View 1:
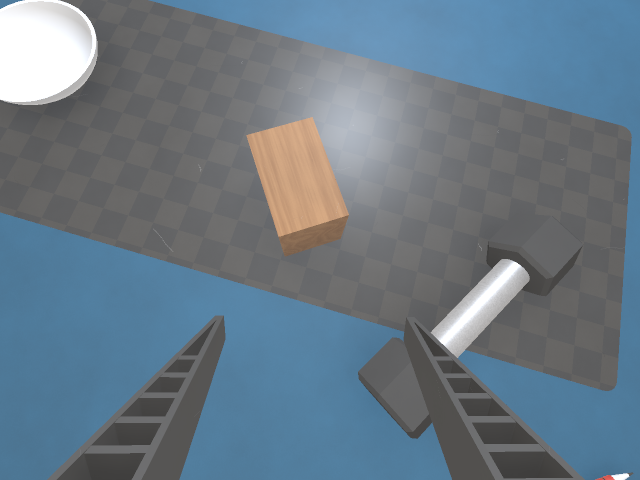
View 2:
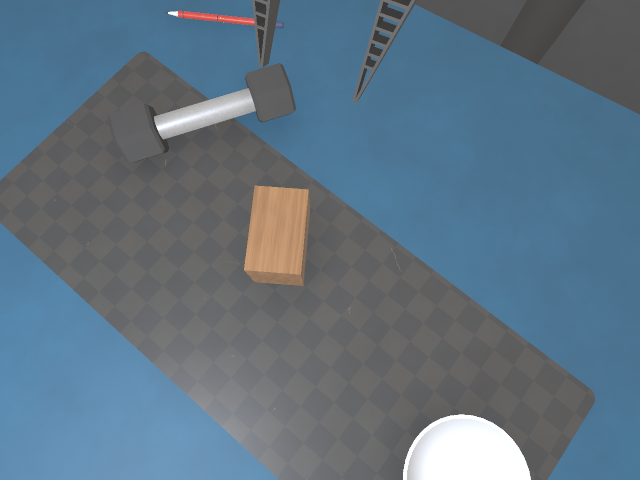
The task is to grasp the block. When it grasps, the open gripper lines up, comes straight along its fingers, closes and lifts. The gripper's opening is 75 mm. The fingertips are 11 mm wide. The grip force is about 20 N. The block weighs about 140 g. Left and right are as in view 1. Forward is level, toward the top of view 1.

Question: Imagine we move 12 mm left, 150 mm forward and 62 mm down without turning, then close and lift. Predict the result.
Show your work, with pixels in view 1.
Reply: Open fingertips: (242, 105) and (350, 108)
Their height above the table: 69 mm
Way in: clear.
Between the pads: nothing. They close 6 mm to the side of it.
Answer: The fingers miss it, and close on air.

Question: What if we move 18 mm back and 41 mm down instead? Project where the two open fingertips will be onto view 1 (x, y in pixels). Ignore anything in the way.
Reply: (241, 364) and (386, 365)

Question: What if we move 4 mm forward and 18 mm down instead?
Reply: (234, 318) and (393, 319)

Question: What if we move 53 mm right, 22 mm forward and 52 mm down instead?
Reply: (340, 288) and (468, 290)

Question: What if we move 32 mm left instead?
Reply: (147, 327) and (329, 328)
